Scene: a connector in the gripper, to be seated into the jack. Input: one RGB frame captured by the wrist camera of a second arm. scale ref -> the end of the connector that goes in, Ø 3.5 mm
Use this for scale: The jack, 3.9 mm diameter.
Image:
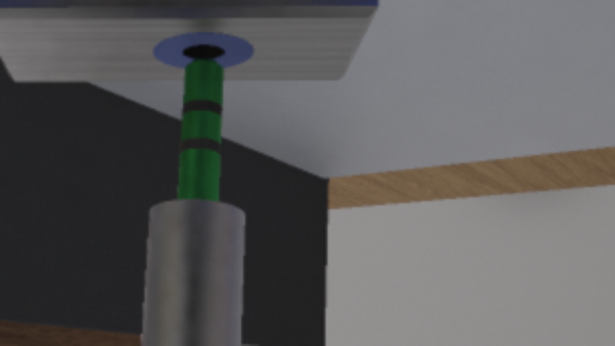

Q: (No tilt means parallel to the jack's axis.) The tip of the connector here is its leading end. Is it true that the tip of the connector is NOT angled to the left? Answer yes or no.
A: yes
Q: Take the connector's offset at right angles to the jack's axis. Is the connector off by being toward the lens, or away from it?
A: Toward the lens, 1.7 mm.
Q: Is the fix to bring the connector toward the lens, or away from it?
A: Away from the lens, 1.7 mm.
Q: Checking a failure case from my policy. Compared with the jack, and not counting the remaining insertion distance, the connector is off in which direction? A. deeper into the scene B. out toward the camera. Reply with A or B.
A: B
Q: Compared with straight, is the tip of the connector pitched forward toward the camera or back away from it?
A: The tip is pitched back away from the camera.
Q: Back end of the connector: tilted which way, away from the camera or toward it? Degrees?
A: Toward the camera, 6°
